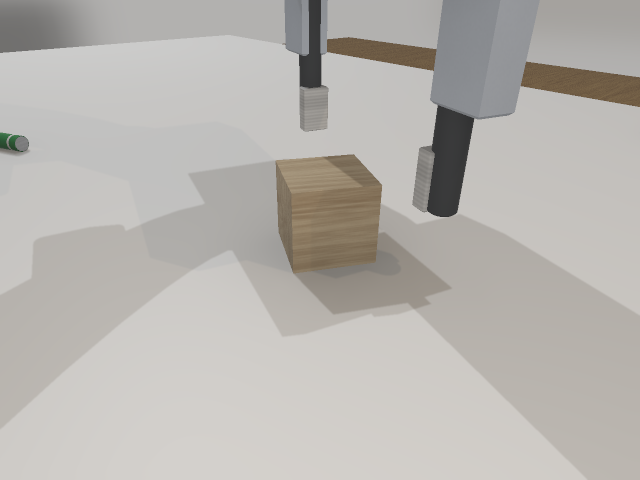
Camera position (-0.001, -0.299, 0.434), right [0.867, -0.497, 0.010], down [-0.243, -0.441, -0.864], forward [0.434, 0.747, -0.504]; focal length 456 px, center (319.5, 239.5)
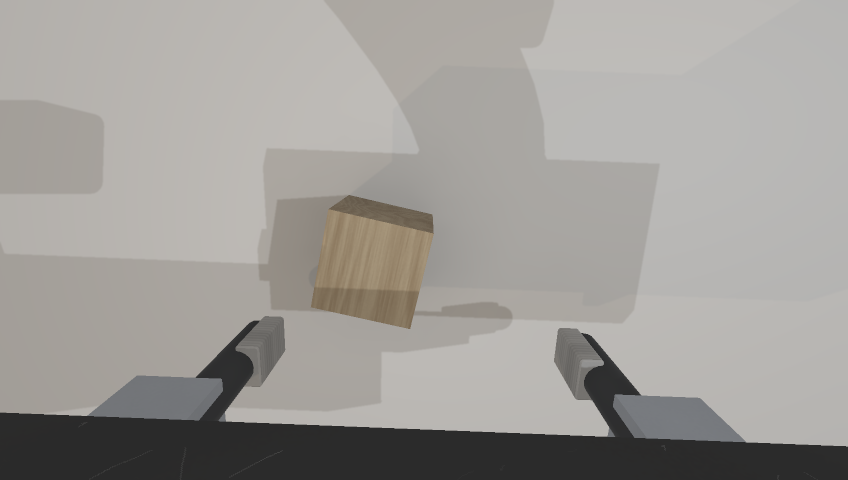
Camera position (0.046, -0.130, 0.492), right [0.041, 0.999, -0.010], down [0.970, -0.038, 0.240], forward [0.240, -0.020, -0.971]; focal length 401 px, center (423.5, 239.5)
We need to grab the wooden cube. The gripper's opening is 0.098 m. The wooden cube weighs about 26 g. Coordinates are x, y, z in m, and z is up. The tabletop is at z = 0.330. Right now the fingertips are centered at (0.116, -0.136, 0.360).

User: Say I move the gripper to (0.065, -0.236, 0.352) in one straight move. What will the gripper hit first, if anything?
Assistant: The wooden cube
